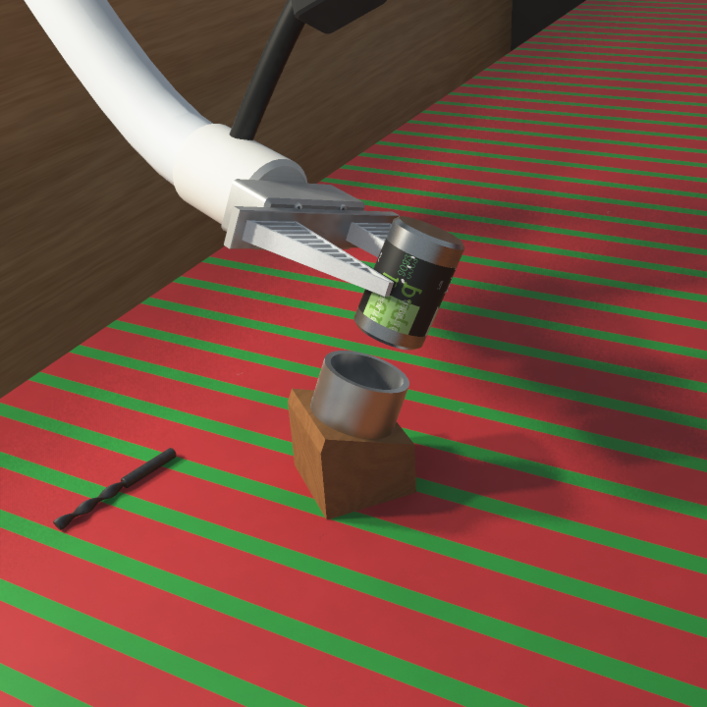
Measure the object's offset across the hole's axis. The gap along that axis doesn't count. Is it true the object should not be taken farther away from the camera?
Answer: Yes
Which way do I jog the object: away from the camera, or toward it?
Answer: toward
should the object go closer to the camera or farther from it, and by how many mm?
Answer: closer to the camera, 5 mm
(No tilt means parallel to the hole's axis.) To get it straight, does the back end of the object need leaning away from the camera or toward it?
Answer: Toward the camera
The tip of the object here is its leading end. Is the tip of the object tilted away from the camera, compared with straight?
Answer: No
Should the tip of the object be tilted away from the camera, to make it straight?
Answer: Yes
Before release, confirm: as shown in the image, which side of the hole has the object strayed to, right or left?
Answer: Right
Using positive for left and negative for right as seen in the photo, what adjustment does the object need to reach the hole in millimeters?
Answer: +4 mm
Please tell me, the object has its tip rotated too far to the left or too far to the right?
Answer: Too far to the left.
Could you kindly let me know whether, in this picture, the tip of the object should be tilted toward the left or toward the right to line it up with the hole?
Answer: The tip should be tilted toward the right.
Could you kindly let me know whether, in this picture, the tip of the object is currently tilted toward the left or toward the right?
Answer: The tip is tilted toward the left.
